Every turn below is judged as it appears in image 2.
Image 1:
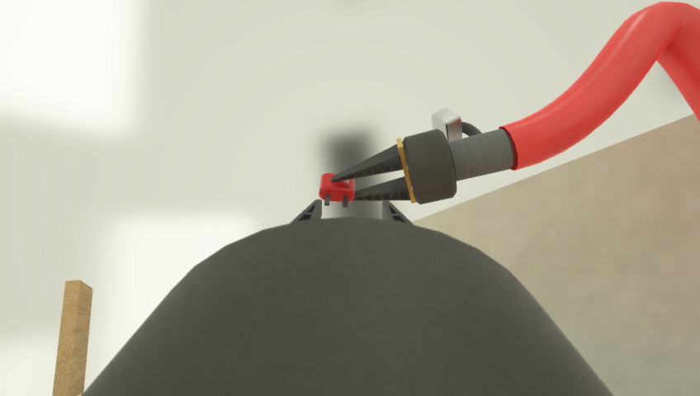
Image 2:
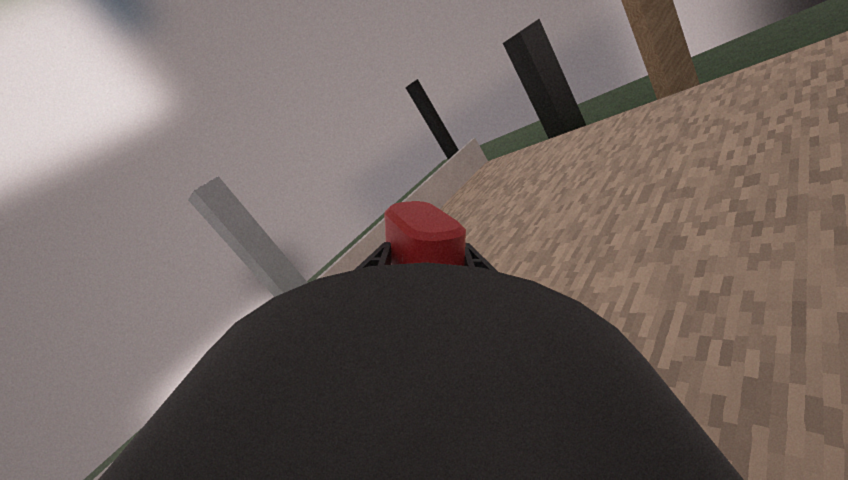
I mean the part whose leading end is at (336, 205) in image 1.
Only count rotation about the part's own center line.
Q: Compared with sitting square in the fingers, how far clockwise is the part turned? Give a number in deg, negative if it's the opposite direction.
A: -24
